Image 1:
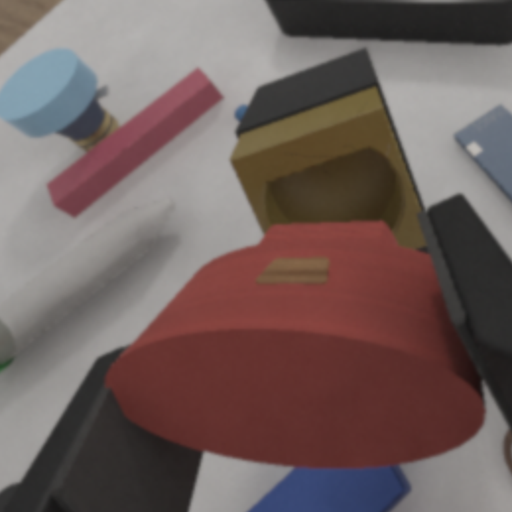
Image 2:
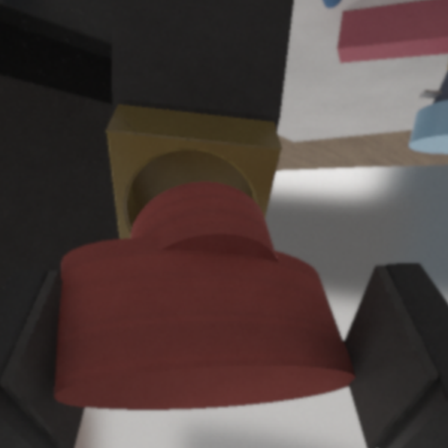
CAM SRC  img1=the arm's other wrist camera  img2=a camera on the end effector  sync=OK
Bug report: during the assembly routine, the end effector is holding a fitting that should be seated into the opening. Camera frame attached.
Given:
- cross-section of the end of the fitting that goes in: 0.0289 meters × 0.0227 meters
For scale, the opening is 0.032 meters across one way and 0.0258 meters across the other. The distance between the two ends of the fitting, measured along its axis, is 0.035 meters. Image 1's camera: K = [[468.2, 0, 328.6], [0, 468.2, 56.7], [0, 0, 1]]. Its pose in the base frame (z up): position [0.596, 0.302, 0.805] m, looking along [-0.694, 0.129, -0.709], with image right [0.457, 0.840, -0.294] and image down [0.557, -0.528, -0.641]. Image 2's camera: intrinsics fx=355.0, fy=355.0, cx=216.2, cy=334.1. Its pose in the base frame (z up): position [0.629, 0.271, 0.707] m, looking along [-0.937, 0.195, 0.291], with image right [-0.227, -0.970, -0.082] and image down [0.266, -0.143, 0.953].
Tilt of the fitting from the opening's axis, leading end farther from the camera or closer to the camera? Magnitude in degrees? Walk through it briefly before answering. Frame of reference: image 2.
If it were straight, the fitting would be seen about 35° from end-on
It's seen about 47° from end-on
Its tail end leans 47 - 35 = 12° farther from the camera, so its leading end points closer to the camera
Answer: Closer, 12°
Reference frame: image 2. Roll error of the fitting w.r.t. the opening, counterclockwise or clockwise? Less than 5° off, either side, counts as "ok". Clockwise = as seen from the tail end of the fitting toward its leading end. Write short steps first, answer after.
Across its leading end, its midline runs from (134, 228) to (255, 242)
Matched to the opening, that would run from (134, 237) to (258, 233)
So it's rolled about 12° clockwise
Answer: Clockwise
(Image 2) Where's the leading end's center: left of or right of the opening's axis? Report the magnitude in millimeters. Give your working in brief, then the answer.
Leading end at (198, 235), opening at (191, 217)
Gap along the axis ≈ 13.7 mm
Pushed straight in, it lands at (199, 202)
Its miss has a component of 7.3 px right
Scale that way ≈ 4.09 px/mm
Offset = 7.3 / 4.09 = 1.8 mm
Answer: Right, 1.8 mm
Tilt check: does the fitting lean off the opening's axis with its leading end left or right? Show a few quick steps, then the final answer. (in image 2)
Leading end at (198, 235)
30 mm back along its center line: (221, 361)
If it were straight, that would be at (194, 344)
The difference has a component of 29.4 px right
At about 5.89 px/mm, that's 29.4 / 5.89 = 5.0 mm
Its tail end leans asin(5.0 / 30) = 10° that way, so its leading end points left
Answer: Left
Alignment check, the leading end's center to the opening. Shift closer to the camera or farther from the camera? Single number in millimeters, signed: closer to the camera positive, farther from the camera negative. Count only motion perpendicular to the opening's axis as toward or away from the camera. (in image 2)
-4.3
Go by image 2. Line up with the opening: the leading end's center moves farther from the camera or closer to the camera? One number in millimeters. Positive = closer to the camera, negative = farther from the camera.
-4.3
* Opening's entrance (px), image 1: (333, 203)
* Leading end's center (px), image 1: (333, 259)
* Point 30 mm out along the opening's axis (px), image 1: (334, 297)
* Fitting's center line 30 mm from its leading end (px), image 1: (288, 368)
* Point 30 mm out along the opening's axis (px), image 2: (186, 303)
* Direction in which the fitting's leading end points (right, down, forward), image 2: [-0.16, -0.87, 0.46]
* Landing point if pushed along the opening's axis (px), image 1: (332, 221)
